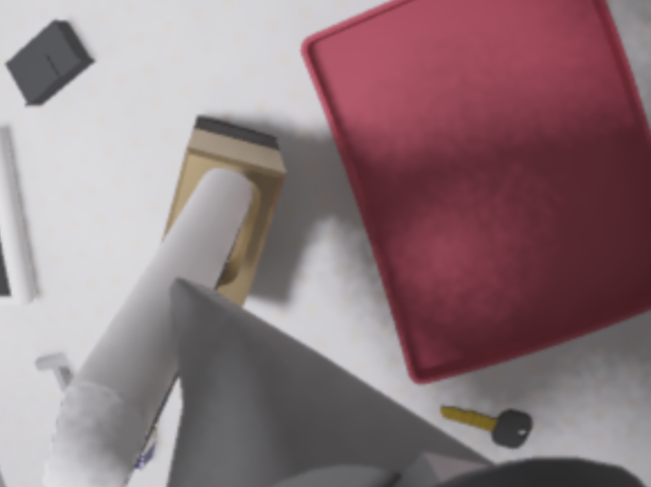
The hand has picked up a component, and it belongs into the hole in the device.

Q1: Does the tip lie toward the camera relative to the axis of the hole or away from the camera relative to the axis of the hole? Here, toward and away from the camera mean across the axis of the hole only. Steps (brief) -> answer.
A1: Tip at (214, 225), hole at (225, 232)
Gap along the axis ≈ 25.3 mm
Pushed straight in, it lands at (217, 203)
Its miss has a component of 28.8 px toward the camera
Scale that way ≈ 2.75 px/mm
Offset = 28.8 / 2.75 = 10.5 mm
=> toward
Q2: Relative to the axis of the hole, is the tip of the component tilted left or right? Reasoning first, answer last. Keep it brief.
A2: Tip at (214, 225)
50 mm back along its center line: (168, 316)
If it were straight, that would be at (206, 290)
The difference has a component of 35.8 px left
At about 4.22 px/mm, that's 35.8 / 4.22 = 8.5 mm
Its tail end leans asin(8.5 / 50) = 10° that way, so its tip points right
=> right
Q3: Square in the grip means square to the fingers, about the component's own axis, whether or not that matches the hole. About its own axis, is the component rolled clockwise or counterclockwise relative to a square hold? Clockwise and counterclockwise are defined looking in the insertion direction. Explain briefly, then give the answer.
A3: Across its tip, its midline runs from (192, 217) to (237, 233)
Square in the fingers, that would run from (193, 213) to (235, 236)
So it's rolled about 9° counterclockwise
=> counterclockwise
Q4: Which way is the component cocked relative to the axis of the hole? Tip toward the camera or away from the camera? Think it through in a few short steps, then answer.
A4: Tip at (214, 225)
50 mm back along its center line: (168, 316)
If it were straight, that would be at (206, 290)
The difference has a component of 32.9 px away from the camera
At about 3.81 px/mm, that's 32.9 / 3.81 = 8.6 mm
Its tail end leans asin(8.6 / 50) = 10° that way, so its tip points toward the camera
=> toward
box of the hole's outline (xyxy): [191, 176, 260, 286]
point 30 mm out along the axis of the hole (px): (223, 263)
